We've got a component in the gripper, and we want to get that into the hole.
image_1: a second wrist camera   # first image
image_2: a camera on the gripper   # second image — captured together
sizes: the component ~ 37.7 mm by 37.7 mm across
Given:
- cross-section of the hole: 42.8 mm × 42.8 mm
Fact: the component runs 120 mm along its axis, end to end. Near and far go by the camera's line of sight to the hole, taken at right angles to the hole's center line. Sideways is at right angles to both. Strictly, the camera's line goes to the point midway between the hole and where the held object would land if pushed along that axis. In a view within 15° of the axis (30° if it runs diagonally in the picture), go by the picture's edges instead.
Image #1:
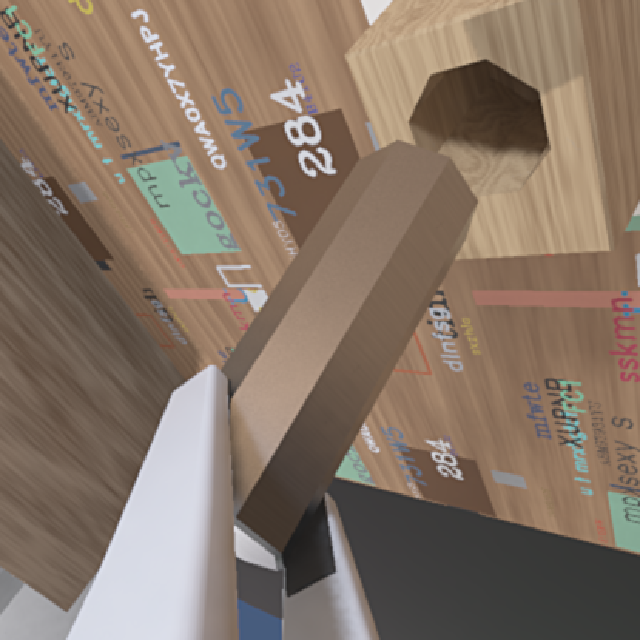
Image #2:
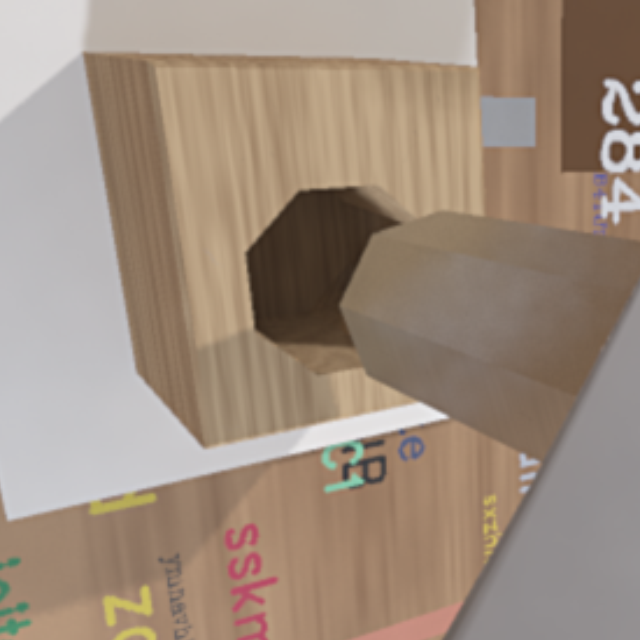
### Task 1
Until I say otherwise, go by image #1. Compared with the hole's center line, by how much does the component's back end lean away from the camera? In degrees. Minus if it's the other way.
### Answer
2.6
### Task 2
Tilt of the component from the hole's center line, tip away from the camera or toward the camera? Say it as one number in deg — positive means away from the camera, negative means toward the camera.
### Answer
-2.6
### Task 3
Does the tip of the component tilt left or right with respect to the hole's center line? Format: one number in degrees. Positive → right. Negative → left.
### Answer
-3.2
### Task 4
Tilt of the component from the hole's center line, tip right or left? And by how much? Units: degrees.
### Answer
3.2° left
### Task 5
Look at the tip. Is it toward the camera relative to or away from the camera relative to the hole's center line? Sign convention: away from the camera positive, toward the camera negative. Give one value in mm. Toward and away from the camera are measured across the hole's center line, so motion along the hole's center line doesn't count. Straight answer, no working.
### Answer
5
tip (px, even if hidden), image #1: (414, 197)
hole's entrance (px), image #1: (476, 135)
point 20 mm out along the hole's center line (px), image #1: (449, 174)
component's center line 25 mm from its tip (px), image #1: (379, 256)
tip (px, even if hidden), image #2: (434, 305)
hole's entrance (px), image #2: (348, 280)
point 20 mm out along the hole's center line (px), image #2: (384, 298)
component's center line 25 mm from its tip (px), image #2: (491, 324)
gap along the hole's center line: 30 mm
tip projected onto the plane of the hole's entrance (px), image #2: (376, 278)
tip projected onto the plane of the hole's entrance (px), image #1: (456, 138)
